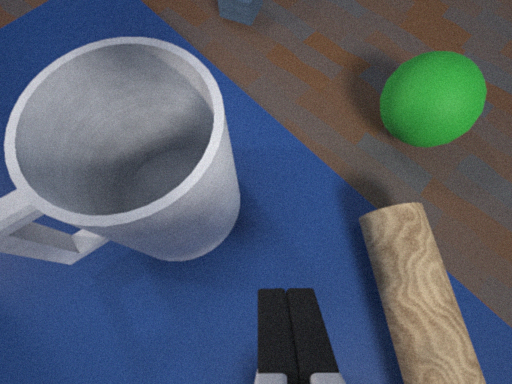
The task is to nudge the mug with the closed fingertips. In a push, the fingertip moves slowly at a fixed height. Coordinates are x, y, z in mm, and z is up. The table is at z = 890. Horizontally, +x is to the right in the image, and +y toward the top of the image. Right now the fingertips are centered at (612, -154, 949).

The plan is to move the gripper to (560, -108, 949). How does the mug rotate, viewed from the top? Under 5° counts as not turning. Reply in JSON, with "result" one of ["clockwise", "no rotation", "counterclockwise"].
{"result": "no rotation"}

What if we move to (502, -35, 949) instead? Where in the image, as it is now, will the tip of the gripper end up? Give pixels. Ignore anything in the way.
(67, 66)

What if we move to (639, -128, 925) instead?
(335, 251)
